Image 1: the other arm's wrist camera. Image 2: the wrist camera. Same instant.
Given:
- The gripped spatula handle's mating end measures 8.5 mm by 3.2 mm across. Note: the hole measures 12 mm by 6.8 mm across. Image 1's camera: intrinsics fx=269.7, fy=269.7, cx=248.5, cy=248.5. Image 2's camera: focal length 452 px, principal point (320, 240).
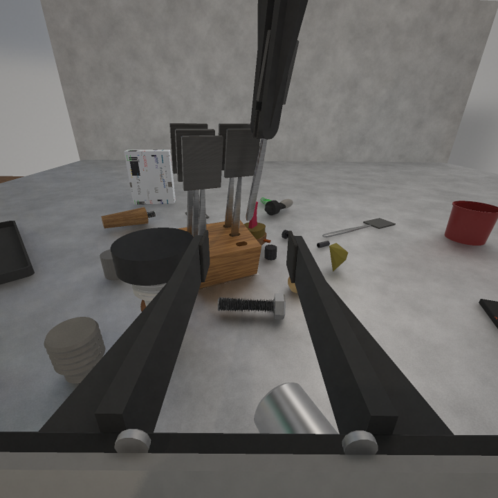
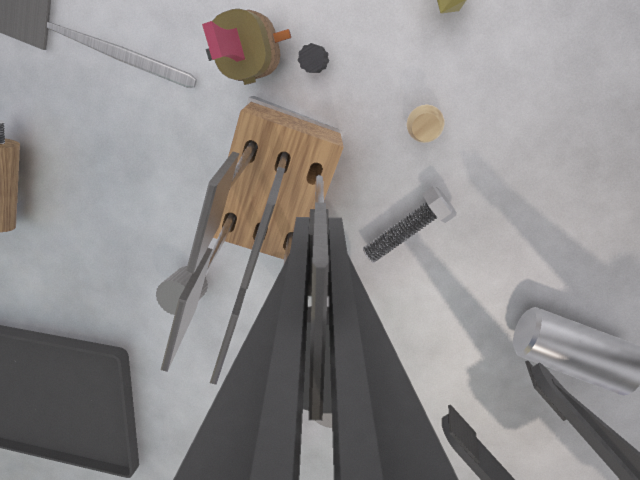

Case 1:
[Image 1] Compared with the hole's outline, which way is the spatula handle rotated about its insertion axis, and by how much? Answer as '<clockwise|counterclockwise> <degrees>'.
counterclockwise 18

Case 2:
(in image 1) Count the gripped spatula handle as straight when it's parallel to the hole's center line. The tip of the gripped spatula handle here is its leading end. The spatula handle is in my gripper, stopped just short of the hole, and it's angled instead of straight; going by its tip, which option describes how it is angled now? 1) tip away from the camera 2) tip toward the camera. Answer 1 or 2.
2

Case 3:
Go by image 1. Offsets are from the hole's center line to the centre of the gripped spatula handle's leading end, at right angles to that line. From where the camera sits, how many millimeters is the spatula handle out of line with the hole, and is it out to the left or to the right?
4.0 mm, to the right

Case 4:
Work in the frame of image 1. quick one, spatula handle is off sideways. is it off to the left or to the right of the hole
to the right

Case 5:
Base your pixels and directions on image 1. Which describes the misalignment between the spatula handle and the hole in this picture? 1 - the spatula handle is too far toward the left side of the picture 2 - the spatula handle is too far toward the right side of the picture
2

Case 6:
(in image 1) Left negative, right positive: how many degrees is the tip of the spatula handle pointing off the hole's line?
-3°

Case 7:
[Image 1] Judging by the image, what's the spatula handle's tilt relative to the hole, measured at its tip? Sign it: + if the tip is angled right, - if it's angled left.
-3°

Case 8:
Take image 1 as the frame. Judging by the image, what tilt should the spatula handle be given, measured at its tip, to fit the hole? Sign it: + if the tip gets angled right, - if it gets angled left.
3°

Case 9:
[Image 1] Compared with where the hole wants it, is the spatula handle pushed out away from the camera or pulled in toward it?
Pushed out

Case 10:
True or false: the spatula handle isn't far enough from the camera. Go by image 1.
False

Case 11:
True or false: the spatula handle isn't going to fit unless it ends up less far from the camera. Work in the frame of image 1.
True
